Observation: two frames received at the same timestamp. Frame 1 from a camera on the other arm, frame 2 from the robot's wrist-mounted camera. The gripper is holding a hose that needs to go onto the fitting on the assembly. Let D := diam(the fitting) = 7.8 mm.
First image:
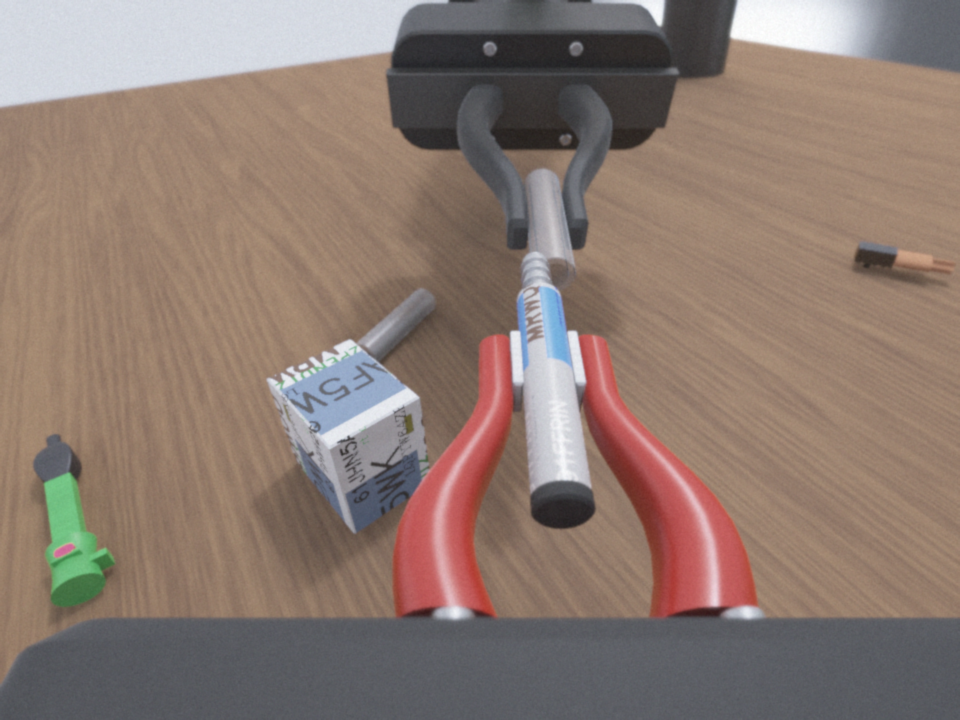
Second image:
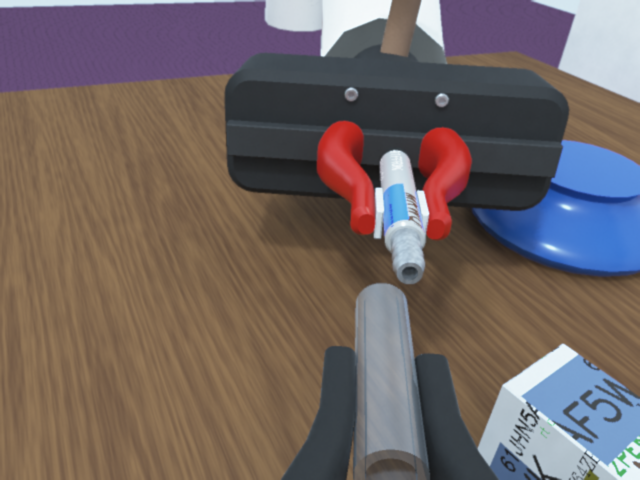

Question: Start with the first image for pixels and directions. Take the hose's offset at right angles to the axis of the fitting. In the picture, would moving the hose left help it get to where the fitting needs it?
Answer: Yes
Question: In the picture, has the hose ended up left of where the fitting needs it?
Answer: No
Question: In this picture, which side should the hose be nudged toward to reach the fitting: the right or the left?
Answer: It should be nudged toward the left.
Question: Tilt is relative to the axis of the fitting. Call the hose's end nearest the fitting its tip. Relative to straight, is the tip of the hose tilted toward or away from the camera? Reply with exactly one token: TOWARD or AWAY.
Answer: AWAY
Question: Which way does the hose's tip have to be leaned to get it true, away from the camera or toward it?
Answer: Toward
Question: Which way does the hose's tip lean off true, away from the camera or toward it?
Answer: Away
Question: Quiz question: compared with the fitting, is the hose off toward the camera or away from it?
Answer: Away from it
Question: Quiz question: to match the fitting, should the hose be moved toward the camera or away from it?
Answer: Toward it
